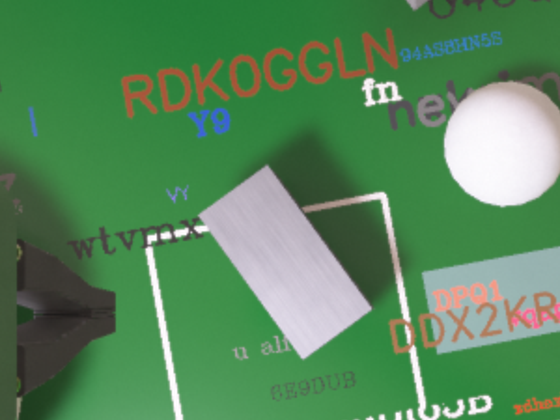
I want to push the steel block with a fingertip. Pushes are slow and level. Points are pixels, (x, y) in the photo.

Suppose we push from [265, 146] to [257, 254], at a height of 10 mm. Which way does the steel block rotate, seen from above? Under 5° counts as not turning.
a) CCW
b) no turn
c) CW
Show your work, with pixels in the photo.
In the photo, it goes mostly down.
The center of mass is at [289, 263].
The push's line passes left of the center of mass.
Pushing down, left of the center of mass, turns it counterclockwise.
Answer: a
